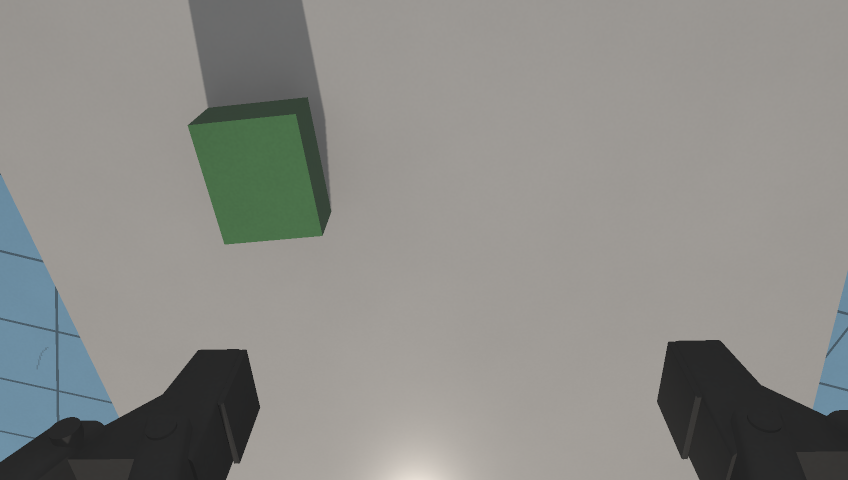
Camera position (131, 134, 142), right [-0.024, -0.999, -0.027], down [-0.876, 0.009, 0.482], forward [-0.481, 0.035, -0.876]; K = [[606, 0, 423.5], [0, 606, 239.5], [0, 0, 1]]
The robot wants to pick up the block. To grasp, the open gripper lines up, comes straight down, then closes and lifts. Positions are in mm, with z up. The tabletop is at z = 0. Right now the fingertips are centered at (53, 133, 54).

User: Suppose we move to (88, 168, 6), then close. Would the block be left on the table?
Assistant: No

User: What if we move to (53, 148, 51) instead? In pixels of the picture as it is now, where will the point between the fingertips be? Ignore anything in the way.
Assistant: (376, 365)

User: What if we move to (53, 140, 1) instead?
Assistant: (425, 239)
